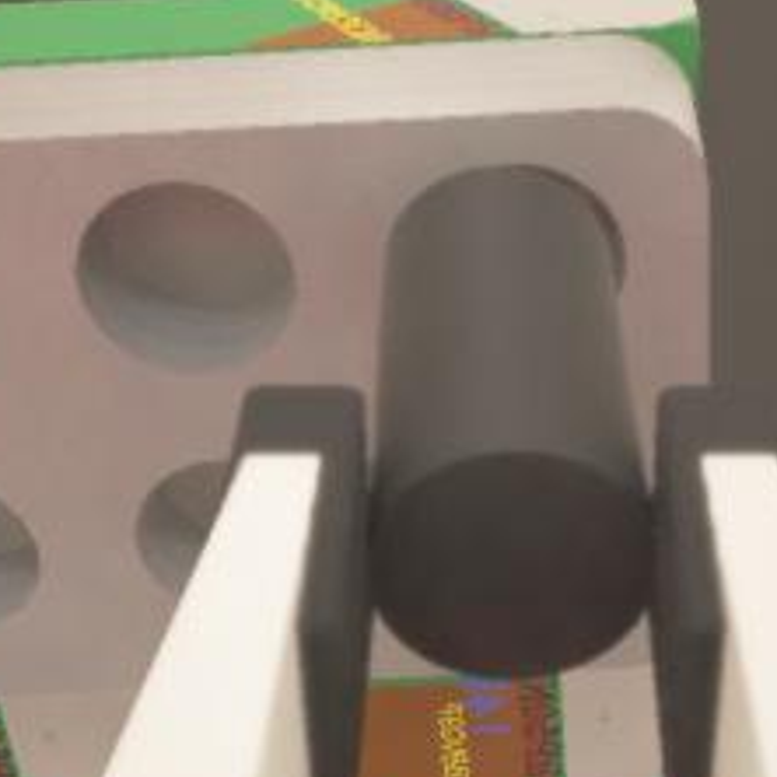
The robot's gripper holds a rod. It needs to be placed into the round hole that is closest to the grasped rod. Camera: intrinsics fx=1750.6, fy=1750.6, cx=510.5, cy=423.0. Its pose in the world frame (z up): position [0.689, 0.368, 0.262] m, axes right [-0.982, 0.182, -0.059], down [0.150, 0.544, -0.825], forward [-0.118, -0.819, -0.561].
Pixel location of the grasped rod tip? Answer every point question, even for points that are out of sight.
(496, 269)
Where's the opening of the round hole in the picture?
(515, 264)
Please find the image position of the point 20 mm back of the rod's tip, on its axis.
(503, 389)
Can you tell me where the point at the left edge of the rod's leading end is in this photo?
(382, 270)
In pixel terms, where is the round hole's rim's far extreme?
(514, 358)
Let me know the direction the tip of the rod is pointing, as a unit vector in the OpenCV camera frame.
[-0.03, -0.56, 0.83]
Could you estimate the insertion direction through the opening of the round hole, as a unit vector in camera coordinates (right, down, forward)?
[0.00, -0.56, 0.83]
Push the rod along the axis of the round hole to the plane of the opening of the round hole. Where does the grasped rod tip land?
(497, 232)
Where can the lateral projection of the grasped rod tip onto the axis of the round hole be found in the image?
(515, 302)
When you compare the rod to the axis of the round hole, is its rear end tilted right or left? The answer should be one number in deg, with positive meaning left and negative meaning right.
-2
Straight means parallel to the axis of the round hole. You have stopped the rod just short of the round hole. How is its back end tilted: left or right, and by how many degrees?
Right, 2°
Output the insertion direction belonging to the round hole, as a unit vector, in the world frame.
[-0.18, -0.98, 0.00]
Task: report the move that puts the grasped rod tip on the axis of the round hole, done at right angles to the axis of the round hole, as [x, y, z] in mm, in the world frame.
[-1.5, 0.3, -3.6]
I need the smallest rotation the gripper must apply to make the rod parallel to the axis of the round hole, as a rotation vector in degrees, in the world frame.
[0, 0, -2]
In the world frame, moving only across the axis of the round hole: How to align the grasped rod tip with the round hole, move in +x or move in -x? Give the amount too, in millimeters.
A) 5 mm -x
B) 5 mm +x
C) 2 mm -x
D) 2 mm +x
C
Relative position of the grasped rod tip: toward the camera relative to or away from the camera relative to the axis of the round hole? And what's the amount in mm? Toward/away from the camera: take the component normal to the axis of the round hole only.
3 mm toward
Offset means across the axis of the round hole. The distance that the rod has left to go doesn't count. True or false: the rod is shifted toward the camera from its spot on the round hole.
True
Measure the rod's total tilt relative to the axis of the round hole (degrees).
2
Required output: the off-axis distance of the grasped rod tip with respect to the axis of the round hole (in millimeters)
4
